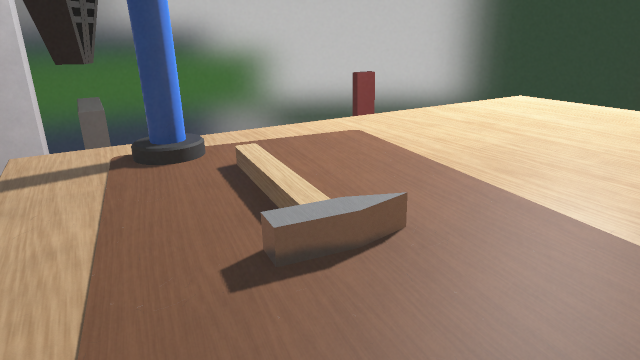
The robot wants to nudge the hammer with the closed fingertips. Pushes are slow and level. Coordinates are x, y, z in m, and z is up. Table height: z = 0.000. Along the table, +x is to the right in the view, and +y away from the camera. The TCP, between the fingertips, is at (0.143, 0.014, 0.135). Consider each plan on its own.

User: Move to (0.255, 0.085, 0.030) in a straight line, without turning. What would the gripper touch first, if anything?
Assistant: Nothing

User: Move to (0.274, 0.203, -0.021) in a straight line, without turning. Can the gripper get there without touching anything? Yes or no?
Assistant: No

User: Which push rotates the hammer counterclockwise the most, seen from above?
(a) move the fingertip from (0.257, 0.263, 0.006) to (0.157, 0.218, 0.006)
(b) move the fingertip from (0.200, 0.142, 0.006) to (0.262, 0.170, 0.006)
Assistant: (a)

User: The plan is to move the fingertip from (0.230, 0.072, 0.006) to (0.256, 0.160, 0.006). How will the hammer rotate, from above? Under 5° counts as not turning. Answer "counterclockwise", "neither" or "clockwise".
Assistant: clockwise

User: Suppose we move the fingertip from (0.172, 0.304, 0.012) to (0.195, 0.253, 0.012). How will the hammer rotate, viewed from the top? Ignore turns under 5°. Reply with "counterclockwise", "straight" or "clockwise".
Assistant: straight

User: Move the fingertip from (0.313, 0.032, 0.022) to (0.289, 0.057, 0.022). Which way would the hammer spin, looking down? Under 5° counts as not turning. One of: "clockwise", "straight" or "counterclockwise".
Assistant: straight

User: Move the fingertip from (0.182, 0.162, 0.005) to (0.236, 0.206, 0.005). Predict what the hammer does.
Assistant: It slides, and turns clockwise by about 15° (seen from above).

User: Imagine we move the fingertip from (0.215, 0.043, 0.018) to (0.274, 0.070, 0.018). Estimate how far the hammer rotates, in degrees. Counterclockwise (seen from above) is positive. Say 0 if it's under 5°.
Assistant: 0

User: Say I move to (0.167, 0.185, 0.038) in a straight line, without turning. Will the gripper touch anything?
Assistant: No.
